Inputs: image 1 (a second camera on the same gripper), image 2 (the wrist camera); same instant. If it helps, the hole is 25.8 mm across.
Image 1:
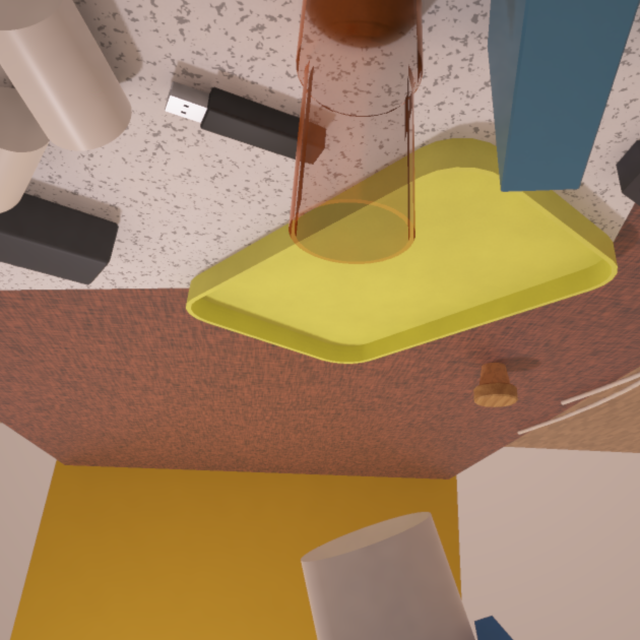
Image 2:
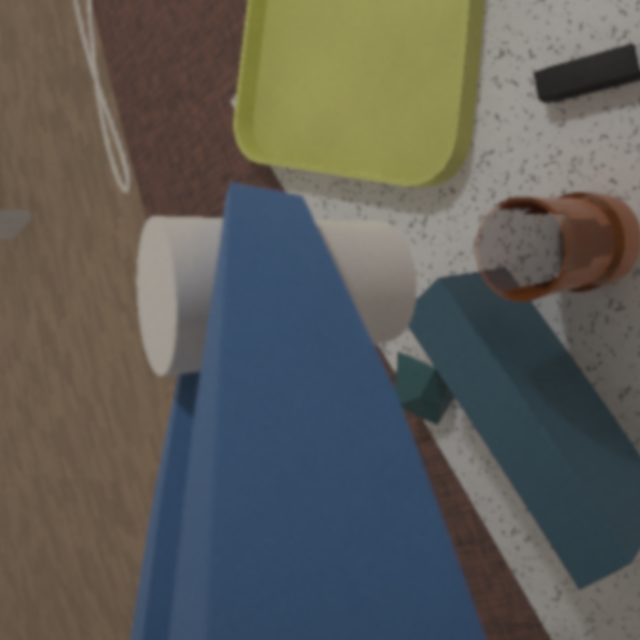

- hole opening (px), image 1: (352, 234)
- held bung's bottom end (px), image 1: (366, 535)
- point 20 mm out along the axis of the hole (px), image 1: (348, 317)
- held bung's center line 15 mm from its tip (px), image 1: (392, 627)
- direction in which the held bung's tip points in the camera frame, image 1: [-0.30, -0.92, 0.26]
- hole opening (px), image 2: (520, 249)
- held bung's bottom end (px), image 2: (381, 282)
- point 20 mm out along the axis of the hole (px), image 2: (489, 252)
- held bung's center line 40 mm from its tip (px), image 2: (182, 294)
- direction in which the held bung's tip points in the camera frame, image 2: [0.93, 0.01, 0.36]
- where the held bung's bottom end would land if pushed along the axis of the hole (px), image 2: (509, 263)
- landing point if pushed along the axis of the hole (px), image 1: (374, 231)

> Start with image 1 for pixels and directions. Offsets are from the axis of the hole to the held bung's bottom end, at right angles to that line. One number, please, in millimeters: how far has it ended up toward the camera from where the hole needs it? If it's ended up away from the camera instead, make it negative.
+2 mm

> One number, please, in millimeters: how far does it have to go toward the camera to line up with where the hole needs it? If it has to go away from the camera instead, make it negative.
-2 mm

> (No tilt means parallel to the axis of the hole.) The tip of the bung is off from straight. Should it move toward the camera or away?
away

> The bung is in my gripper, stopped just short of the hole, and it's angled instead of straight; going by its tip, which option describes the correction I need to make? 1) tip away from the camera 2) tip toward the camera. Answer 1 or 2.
1

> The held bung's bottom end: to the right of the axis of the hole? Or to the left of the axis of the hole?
right

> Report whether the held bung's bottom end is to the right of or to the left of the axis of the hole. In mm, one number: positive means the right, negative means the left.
5

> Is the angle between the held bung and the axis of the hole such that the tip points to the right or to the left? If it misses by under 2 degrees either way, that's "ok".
left

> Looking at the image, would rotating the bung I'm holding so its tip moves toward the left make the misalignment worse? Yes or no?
Yes
